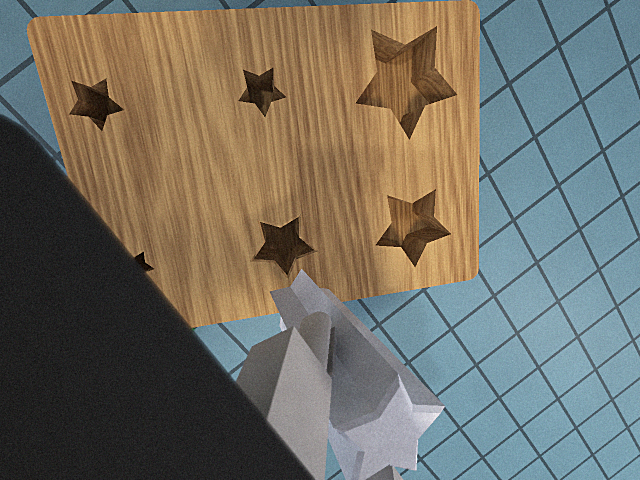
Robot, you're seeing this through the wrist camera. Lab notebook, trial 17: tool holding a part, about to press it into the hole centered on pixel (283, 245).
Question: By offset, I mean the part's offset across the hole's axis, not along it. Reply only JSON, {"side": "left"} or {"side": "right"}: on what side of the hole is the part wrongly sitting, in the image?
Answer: {"side": "right"}

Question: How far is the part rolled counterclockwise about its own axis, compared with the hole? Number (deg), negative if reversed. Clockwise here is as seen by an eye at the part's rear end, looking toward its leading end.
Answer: +25

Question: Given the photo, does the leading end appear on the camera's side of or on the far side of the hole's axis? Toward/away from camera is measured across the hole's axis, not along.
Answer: Far side

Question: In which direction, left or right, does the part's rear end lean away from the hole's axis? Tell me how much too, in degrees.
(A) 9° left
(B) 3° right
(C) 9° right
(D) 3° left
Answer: C

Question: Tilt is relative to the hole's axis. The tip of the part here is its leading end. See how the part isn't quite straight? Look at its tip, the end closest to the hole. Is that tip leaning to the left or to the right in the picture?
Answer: Left

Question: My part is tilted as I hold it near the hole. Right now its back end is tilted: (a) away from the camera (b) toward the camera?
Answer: a

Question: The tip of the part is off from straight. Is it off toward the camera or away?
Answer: toward
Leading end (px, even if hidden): (298, 298)
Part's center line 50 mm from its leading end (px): (334, 351)

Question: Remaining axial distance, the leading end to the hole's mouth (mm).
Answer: Hard to tell when looking along the axis: about 10 to 27 mm. A side view would settle it.
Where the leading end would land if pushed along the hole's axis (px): (296, 289)
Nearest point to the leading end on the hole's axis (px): (284, 251)
